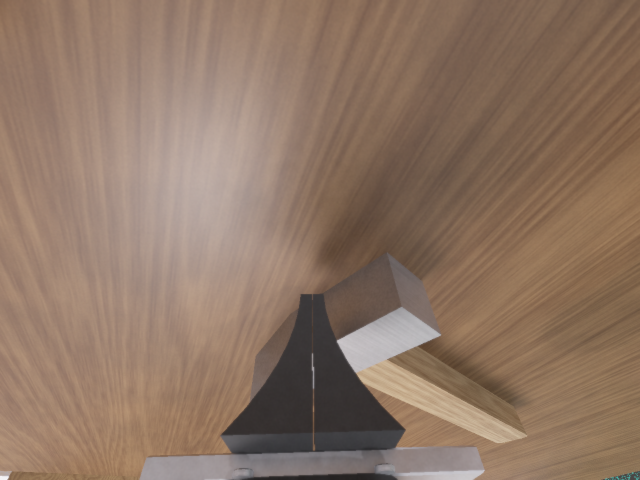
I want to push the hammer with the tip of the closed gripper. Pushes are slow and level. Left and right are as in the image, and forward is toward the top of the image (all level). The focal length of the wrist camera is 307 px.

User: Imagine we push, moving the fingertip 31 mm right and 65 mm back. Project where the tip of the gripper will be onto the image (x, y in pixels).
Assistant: (371, 373)

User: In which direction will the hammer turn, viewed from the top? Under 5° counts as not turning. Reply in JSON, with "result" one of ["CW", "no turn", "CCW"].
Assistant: {"result": "no turn"}
